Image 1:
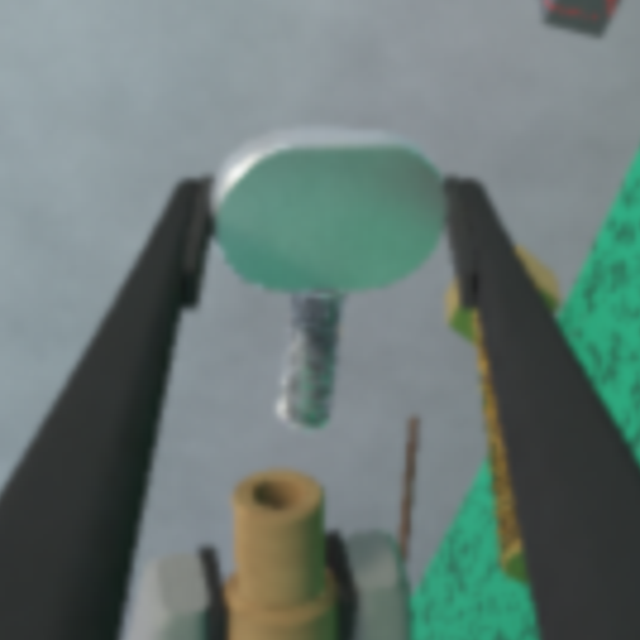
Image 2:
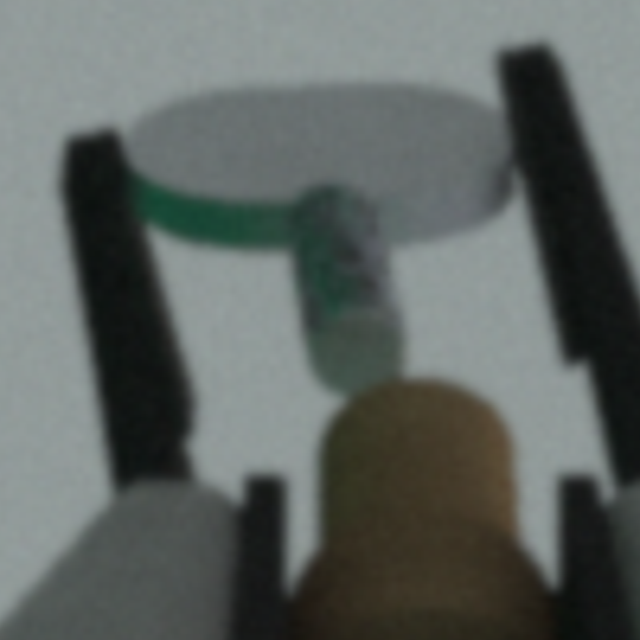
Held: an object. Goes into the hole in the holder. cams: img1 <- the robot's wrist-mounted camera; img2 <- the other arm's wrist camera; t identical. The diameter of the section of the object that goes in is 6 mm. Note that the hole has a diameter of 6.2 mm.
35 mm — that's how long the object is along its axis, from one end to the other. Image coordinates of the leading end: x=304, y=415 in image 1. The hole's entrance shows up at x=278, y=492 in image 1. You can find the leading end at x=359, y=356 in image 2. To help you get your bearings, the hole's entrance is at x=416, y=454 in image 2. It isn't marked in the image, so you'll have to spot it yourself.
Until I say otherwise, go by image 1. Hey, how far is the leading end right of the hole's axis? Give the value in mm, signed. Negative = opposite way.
3.1
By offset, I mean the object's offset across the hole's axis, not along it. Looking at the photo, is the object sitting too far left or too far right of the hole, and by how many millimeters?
Too far right, 3.1 mm
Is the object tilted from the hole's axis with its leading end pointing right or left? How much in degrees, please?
6 deg left
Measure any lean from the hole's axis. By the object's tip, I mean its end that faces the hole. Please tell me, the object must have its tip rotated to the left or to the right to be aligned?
To the right.
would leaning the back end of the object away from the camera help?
yes
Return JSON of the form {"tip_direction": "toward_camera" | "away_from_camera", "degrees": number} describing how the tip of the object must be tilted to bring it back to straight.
{"tip_direction": "toward_camera", "degrees": 4}
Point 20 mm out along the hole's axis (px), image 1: x=275, y=343
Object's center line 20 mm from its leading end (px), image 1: x=323, y=262
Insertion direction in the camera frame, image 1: [0.00, 0.97, 0.25]
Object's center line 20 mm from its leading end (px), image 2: x=328, y=205
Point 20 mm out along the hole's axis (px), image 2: x=410, y=262
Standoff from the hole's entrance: 10.6 mm
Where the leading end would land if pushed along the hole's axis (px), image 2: x=359, y=461
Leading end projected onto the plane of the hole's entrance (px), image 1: x=305, y=491
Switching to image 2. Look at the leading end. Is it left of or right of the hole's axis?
Left
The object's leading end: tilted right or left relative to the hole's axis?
Right
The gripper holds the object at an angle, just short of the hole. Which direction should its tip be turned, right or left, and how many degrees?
Left, 5 degrees
